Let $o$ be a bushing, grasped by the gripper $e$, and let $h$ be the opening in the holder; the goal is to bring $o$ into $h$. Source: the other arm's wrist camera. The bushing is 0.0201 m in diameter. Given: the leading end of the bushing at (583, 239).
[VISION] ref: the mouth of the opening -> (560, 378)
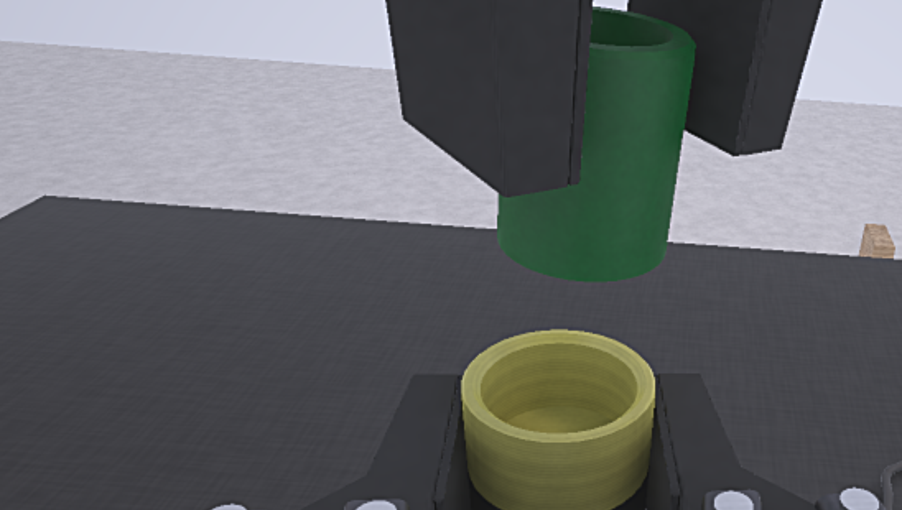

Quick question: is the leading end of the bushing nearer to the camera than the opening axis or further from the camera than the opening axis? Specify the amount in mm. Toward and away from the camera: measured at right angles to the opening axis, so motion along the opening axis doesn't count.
5 mm nearer
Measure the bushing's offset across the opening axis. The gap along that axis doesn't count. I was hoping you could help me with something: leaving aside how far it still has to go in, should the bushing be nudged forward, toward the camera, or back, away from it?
back
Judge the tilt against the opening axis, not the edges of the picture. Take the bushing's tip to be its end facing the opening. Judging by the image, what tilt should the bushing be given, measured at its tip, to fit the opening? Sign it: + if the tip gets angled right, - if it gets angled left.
3°
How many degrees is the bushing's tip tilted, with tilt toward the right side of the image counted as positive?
-3°
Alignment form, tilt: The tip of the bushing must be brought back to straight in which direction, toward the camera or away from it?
The tip must be brought back 2° toward the camera.
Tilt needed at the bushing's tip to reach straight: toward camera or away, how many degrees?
Toward, 2°
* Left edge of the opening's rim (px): (480, 378)
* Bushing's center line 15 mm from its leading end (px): (592, 116)
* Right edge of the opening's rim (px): (637, 379)
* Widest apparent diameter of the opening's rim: 158 px
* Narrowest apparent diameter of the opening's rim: 90 px
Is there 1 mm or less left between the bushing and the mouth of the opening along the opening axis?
No
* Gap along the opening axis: 24 mm
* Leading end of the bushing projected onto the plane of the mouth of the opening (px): (580, 399)
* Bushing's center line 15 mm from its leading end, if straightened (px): (585, 114)
